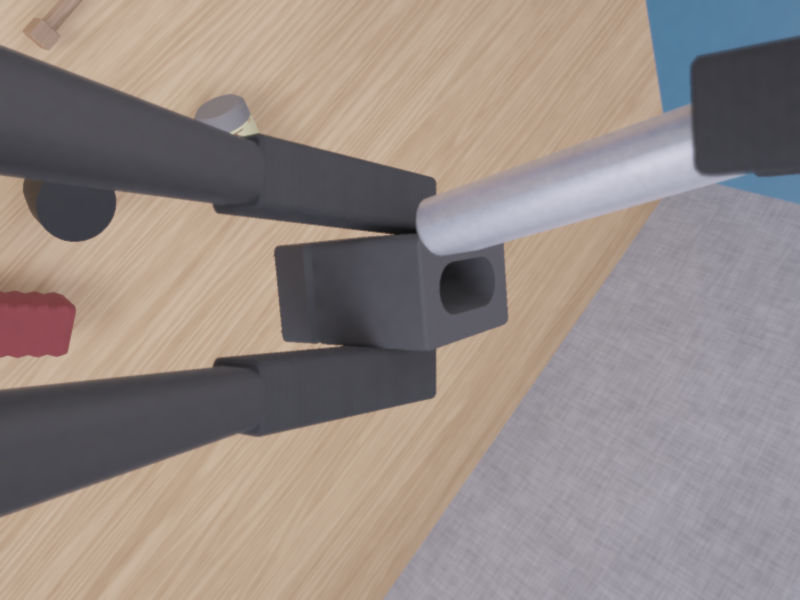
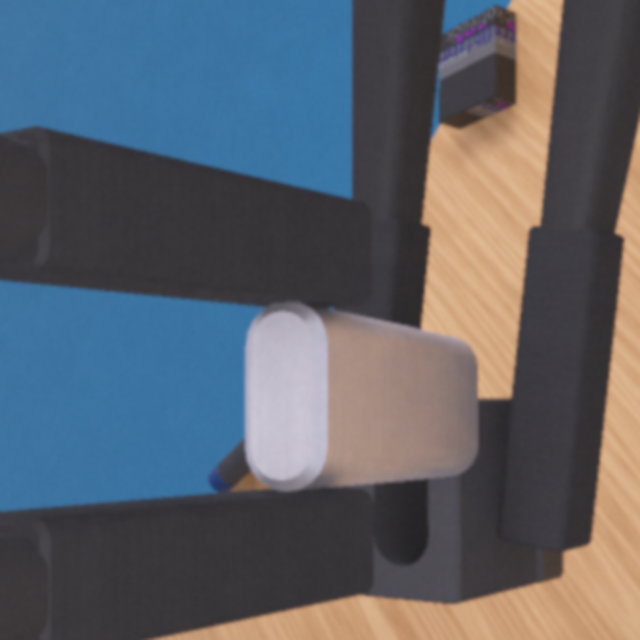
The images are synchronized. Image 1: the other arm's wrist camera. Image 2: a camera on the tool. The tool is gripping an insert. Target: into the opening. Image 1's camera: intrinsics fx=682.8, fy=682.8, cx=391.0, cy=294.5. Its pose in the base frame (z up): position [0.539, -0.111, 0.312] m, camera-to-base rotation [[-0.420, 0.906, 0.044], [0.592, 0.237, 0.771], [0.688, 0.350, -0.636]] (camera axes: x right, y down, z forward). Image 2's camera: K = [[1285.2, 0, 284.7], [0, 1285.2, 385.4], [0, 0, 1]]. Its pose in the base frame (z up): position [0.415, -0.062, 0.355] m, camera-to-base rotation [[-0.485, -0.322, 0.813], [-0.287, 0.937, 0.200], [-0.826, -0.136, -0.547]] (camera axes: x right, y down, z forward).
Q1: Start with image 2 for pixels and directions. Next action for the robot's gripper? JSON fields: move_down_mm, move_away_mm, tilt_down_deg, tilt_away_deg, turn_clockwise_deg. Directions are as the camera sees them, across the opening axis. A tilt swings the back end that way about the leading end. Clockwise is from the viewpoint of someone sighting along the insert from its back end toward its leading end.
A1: {"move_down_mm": 11.2, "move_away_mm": 10.4, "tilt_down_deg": 0, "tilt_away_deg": 11, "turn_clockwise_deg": 0}
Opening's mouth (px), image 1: x=468, y=284
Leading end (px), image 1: x=448, y=226
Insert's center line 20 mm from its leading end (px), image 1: x=578, y=185
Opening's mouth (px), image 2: x=400, y=499
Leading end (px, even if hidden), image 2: x=448, y=406
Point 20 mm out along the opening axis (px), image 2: x=309, y=509
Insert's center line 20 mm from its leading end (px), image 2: x=390, y=402
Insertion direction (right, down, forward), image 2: [0.60, 0.01, 0.80]
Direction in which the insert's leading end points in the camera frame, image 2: [0.43, 0.03, 0.90]
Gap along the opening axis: 4.4 mm
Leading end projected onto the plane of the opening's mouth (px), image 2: x=466, y=406
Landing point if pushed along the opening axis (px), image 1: x=422, y=228

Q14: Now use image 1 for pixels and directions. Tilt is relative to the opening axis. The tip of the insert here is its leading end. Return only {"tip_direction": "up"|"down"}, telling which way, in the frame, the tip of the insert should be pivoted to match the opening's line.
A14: {"tip_direction": "up"}

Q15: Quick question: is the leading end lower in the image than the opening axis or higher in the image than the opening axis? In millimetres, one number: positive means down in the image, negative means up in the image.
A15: -8.8

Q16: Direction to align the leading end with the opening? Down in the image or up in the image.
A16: Down

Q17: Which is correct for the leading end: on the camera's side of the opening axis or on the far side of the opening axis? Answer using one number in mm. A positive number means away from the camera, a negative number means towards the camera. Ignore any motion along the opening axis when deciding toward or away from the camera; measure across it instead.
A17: -12.5

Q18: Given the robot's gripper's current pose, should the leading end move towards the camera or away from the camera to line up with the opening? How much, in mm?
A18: 12.5 mm away
